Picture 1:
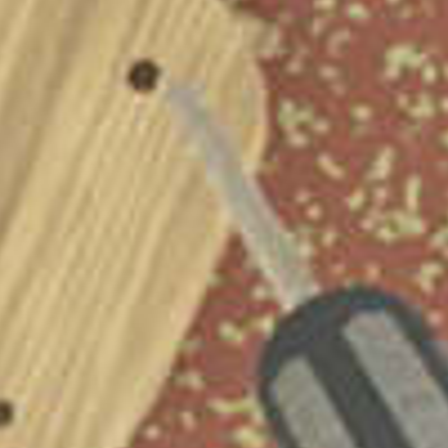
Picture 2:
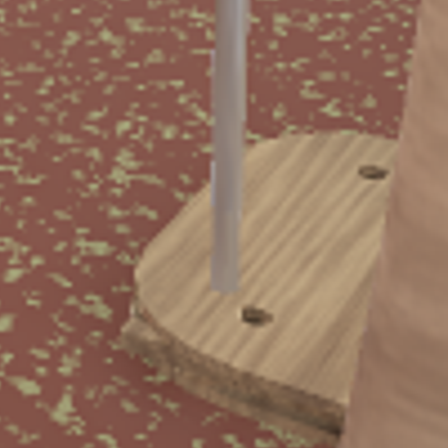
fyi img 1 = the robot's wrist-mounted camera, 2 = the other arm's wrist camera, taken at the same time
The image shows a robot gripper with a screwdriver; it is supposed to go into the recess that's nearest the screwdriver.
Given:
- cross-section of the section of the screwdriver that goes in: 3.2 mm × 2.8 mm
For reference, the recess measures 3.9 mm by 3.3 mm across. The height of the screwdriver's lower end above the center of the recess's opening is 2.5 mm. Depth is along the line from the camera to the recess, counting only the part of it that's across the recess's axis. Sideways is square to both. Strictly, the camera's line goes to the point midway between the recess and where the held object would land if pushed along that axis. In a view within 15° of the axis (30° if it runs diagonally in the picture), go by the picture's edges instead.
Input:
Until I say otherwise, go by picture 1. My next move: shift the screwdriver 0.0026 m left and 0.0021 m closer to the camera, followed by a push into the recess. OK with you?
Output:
No. Tilt the screwdriver's tail end 3.0° left and 2.9° closer to the camera, pivoting on its tip. Turn it 18.5° clockwise, as seen from its tail end. Then make that move, and push it straight in.
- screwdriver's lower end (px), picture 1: (179, 92)
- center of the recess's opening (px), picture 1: (143, 76)
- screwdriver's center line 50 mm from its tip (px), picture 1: (296, 290)
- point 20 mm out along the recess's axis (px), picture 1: (168, 140)
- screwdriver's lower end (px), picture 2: (225, 288)
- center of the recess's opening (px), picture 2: (255, 316)
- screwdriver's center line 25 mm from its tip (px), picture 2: (229, 77)
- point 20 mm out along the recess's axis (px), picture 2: (273, 152)
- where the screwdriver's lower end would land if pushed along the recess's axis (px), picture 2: (222, 307)
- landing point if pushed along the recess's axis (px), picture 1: (176, 85)

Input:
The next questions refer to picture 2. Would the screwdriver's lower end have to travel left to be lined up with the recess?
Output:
no
